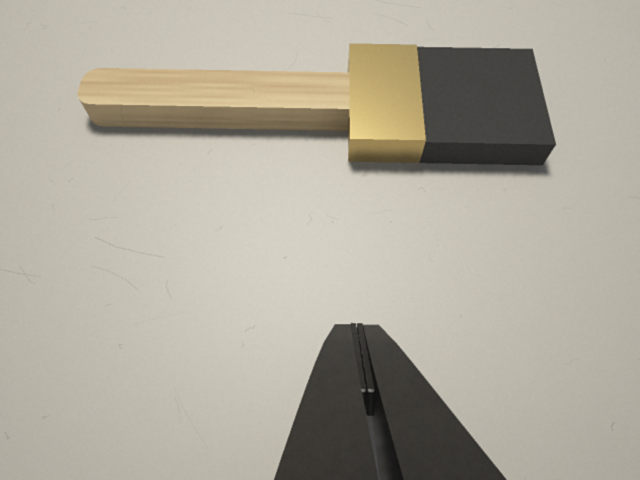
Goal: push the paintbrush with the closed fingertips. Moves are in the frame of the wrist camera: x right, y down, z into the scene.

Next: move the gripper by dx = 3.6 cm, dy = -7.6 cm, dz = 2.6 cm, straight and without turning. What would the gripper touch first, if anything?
Nothing
